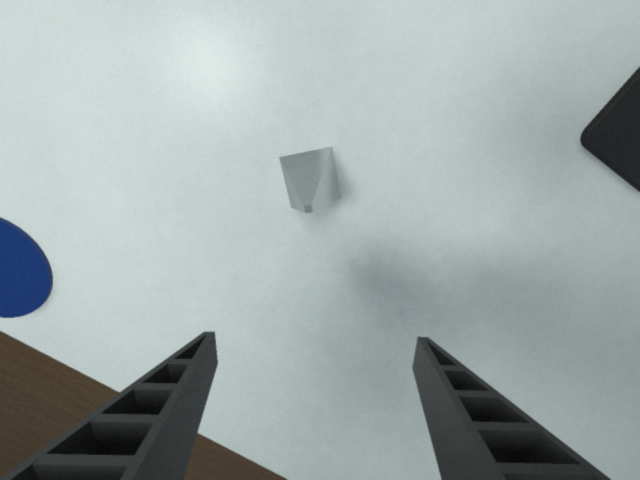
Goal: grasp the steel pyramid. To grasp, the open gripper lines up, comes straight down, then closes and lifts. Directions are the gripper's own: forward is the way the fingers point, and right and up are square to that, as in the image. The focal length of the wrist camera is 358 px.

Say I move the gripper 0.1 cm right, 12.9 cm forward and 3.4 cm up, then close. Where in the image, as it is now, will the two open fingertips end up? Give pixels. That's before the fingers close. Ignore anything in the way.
[265, 173] and [373, 177]

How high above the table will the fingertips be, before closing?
3.6 cm

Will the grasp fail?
No
